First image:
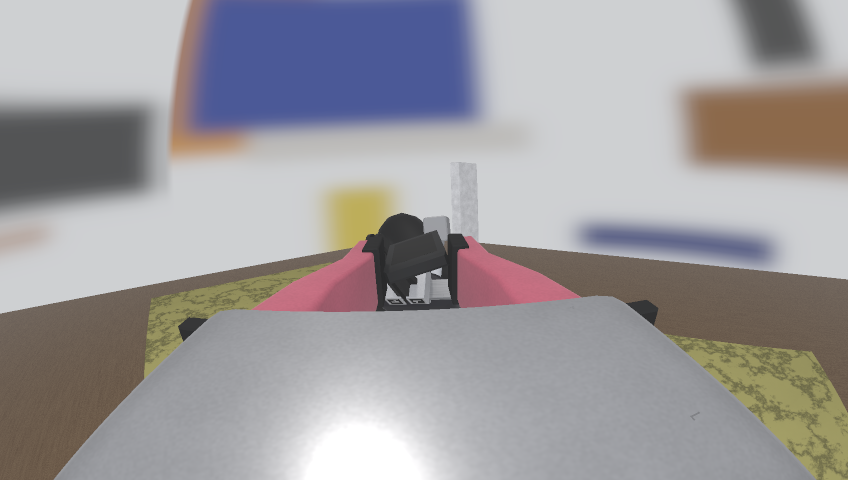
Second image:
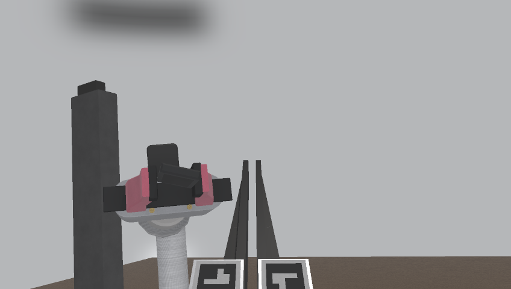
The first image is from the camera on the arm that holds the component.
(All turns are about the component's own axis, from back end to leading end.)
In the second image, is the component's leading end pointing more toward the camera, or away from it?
Toward
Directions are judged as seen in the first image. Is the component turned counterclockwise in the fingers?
Yes
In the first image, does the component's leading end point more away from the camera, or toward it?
Away
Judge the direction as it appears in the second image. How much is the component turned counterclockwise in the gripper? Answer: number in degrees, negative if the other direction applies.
-16.1
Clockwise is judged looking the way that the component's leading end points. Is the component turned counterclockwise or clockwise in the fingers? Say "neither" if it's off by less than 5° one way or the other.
Counterclockwise
